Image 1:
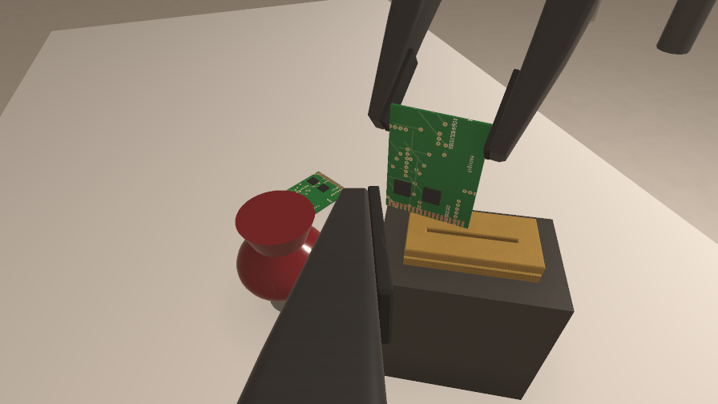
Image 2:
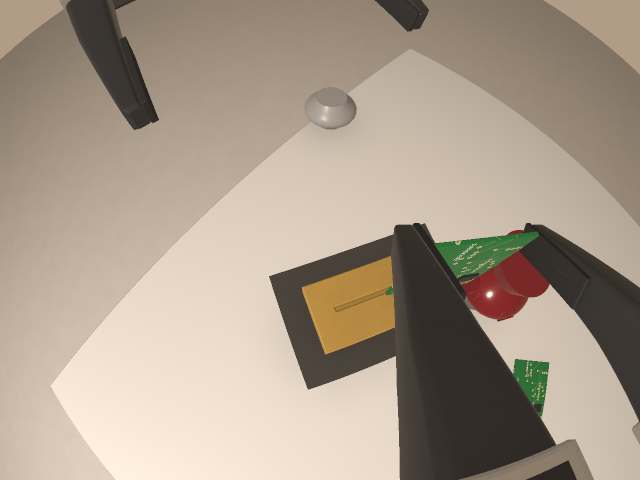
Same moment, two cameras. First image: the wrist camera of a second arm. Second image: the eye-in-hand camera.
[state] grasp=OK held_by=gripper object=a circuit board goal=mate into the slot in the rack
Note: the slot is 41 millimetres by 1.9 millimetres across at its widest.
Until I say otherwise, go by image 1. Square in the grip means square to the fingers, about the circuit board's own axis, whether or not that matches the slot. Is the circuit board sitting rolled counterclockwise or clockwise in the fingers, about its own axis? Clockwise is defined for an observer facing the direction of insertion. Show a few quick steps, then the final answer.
Across its lower end, its midline runs from (386, 204) to (467, 227)
Square in the fingers, that would run from (387, 202) to (466, 230)
So it's rolled about 5° counterclockwise
=> counterclockwise
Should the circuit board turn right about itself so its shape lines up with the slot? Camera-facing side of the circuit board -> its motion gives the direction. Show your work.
Across its lower end, its midline runs from (386, 204) to (467, 227)
Matched to the slot, that would run from (384, 210) to (468, 220)
So it's rolled about 14° left
=> yes
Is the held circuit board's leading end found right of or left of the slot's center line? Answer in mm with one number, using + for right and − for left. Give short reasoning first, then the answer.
Lower end at (425, 215), slot at (471, 235)
Gap along the axis ≈ 2.4 mm
Pushed straight in, it lands at (425, 219)
Its miss has a component of 48.1 px left
Scale that way ≈ 2.17 px/mm
Offset = 48.1 / 2.17 = 22.2 mm
=> -22.2
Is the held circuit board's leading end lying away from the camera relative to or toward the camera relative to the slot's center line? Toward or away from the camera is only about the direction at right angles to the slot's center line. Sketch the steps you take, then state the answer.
Image 1: lower end at (425, 215), slot at (471, 235)
Image 2: lower end at (428, 287), slot at (379, 292)
Let g be the gap along the axis, d the offset away from image 1's camera, and s the offset to the right in image 1
s ≈ -22.2 mm
In image 1 it looks 3.6 mm out along the axis: 0.71 g + 0.7 d + 0.06 s = 3.6
In image 2 it looks 15.5 mm across the axis (right is positive): 0.85 d - 0.53 s = 15.5
Solving: g = 2.6 mm, d = 4.4 mm
=> away
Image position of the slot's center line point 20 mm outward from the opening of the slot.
(479, 202)
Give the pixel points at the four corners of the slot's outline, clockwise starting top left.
(426, 228), (517, 239), (517, 242), (426, 230)
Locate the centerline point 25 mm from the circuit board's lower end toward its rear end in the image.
(431, 174)
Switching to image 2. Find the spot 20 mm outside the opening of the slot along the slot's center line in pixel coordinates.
(390, 280)
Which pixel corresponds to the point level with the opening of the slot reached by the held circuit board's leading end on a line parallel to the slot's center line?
(426, 289)
